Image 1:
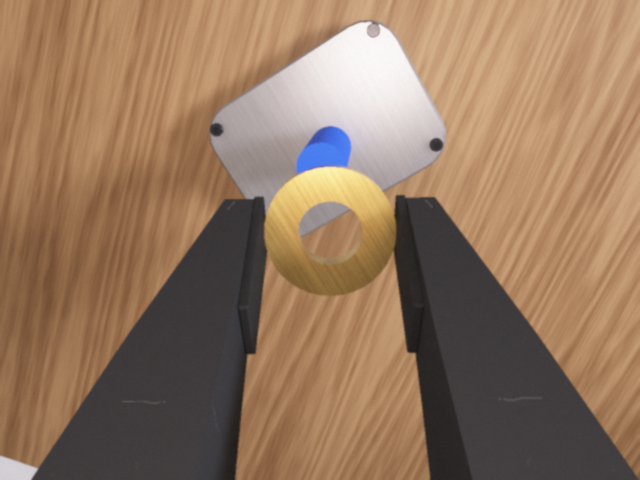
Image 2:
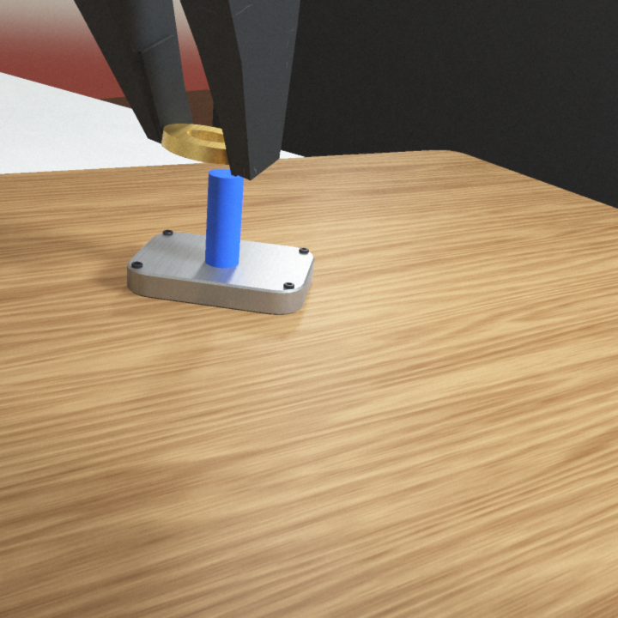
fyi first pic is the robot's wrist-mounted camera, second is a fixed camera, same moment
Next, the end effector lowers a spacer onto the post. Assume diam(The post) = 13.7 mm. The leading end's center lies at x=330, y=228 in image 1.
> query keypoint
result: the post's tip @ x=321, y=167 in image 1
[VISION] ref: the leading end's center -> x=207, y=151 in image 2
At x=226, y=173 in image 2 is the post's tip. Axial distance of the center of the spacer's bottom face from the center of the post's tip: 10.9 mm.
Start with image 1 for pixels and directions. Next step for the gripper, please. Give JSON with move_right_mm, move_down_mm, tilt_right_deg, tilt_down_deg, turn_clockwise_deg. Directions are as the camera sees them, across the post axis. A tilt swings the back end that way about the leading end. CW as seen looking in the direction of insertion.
{"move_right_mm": -3.2, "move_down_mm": -14.0, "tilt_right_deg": -5, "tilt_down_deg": 4, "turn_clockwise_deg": 0}
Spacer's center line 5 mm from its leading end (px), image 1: x=330, y=232
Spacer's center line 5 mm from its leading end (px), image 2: x=209, y=138
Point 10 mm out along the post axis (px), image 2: x=227, y=147
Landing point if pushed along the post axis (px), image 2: x=206, y=180
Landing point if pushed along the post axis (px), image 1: x=332, y=217
